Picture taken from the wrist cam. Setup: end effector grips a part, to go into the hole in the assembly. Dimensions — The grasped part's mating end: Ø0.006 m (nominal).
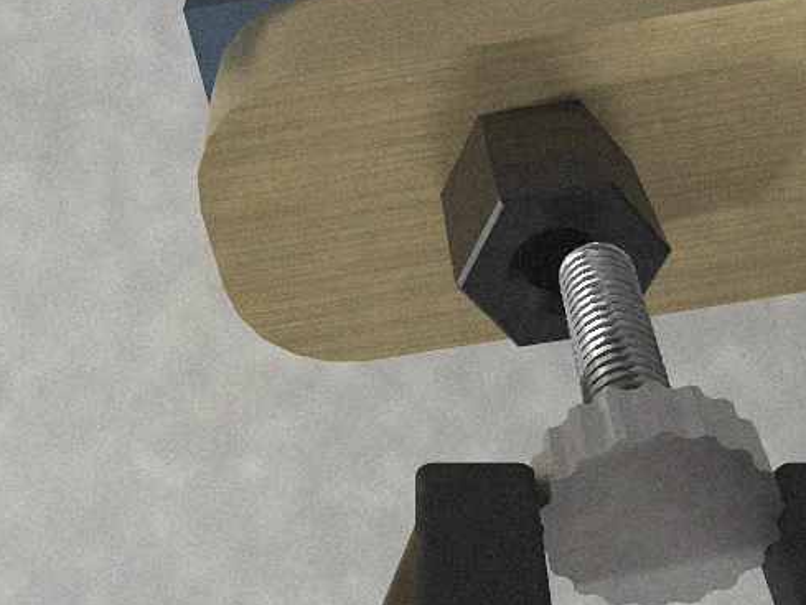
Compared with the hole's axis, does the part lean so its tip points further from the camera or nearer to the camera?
Further

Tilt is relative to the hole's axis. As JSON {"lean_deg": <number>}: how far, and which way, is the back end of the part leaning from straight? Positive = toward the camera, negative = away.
{"lean_deg": 3.5}

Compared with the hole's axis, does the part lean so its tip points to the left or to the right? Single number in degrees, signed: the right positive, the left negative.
3.0

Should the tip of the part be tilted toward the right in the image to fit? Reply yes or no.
no

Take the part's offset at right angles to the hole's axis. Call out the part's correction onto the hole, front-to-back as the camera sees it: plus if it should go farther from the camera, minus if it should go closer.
+2.0 mm

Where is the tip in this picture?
(595, 271)

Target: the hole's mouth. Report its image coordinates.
(564, 270)

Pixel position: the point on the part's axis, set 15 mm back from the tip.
(629, 403)

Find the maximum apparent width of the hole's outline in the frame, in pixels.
82 px

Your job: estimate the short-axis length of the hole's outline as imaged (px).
63 px

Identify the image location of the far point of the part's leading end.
(604, 300)

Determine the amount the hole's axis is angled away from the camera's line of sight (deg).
39.4°

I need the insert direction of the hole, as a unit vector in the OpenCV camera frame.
[-0.07, -0.50, 0.86]

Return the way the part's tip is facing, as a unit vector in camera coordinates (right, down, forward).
[0.00, -0.47, 0.88]

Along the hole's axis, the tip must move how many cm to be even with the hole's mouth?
0.37 cm

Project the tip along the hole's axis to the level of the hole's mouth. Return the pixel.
(586, 243)

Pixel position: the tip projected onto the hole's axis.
(573, 299)
